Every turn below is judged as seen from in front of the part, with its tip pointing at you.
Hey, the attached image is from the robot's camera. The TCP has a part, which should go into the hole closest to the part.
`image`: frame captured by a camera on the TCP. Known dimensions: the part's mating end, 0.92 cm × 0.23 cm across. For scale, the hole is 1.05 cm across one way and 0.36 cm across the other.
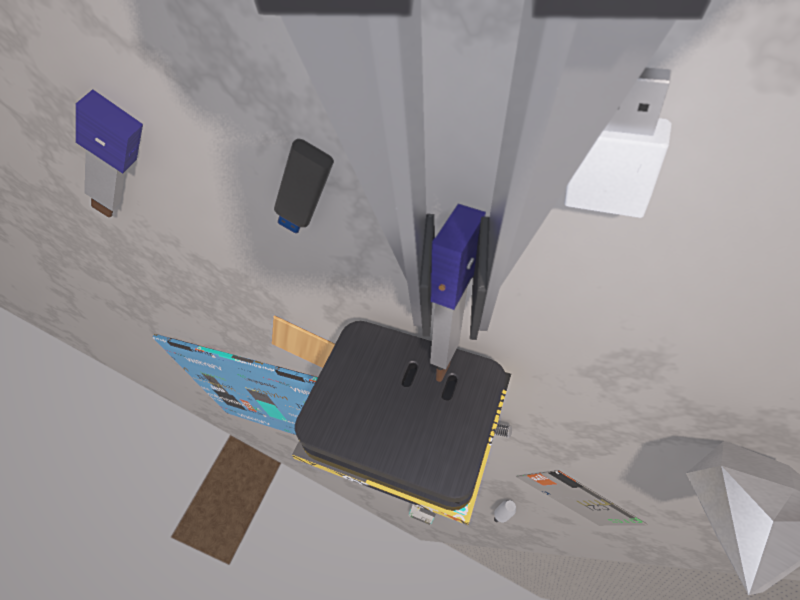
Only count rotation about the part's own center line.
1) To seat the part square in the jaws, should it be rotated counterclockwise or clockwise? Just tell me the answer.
Clockwise

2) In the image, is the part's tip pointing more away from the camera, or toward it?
Away
